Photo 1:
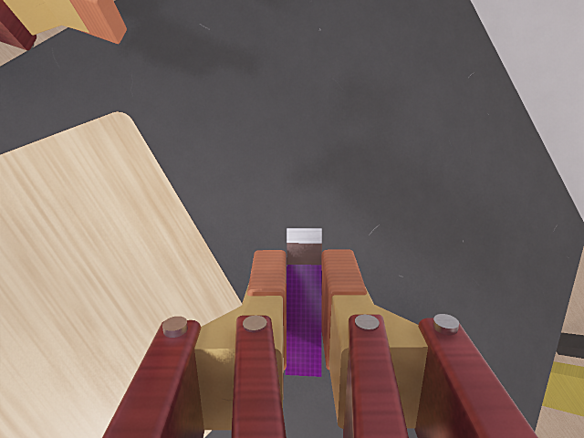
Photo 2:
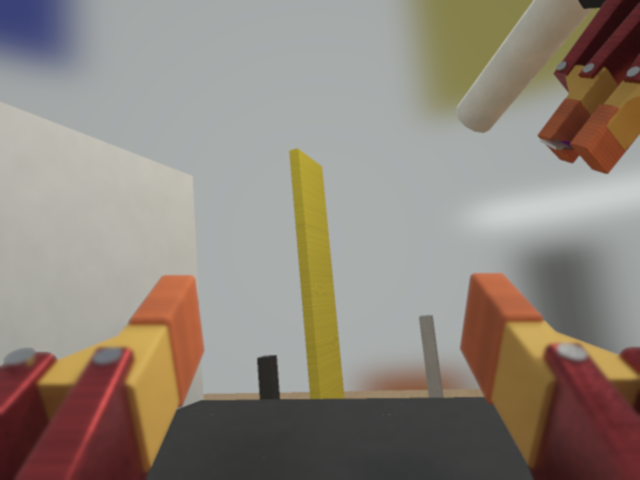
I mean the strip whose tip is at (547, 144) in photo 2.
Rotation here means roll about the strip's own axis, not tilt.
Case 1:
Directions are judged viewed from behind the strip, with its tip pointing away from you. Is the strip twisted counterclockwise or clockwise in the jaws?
Counterclockwise
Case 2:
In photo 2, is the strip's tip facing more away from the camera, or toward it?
Toward
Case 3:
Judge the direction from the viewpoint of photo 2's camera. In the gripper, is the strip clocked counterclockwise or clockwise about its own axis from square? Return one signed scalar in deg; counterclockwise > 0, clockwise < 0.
-8.7
